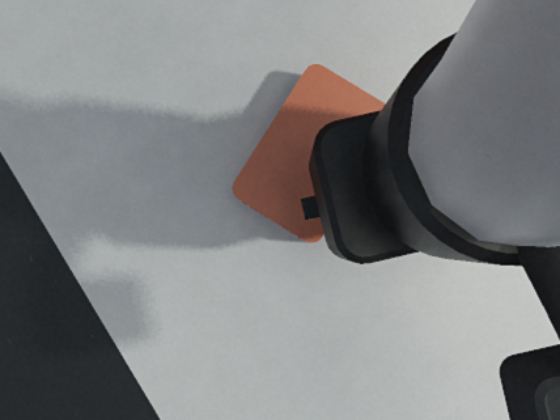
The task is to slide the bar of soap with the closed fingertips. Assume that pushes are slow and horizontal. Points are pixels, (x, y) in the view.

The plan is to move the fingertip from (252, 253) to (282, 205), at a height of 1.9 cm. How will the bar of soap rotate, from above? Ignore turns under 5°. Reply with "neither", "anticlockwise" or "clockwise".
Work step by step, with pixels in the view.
In the view, it goes mostly up.
The center of mass is at (313, 155).
The push's line passes through the center of mass.
Pushing up, through the center of mass, slides it with almost no turn.
Answer: neither
